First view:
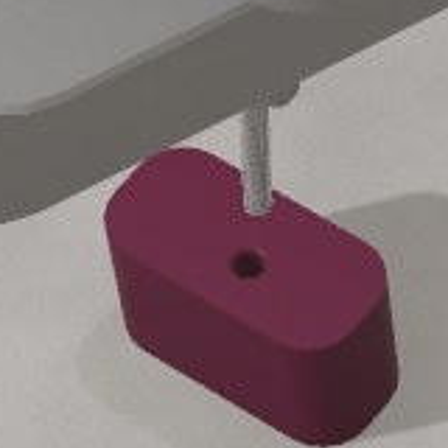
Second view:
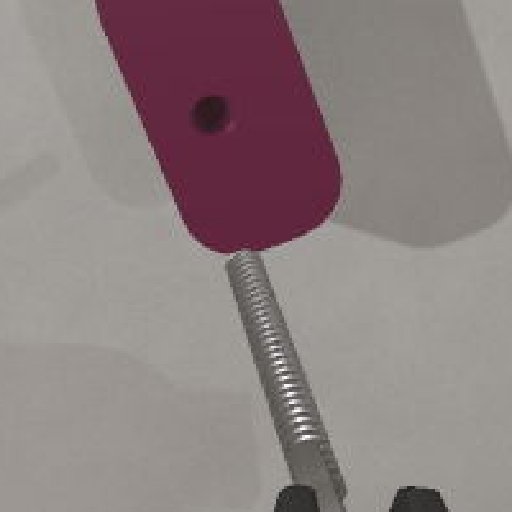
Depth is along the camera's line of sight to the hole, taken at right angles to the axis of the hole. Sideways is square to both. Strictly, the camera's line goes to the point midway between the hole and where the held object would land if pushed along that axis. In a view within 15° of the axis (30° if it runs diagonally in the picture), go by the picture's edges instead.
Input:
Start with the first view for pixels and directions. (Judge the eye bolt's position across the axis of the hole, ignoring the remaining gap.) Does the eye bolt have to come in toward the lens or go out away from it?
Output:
out
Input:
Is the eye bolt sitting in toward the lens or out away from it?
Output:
in
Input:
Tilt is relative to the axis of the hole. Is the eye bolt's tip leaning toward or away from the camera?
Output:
It's leaning away from the camera.
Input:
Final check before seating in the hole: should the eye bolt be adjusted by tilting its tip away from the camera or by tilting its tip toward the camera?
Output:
It should be adjusted by tilting its tip 6° toward the camera.
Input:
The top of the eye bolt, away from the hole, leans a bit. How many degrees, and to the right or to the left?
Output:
3° to the right
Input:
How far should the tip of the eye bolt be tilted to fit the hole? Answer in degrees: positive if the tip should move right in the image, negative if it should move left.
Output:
+3°
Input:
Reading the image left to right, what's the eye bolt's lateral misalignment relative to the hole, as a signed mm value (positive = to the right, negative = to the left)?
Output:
+3 mm
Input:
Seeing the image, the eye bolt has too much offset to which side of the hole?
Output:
The right
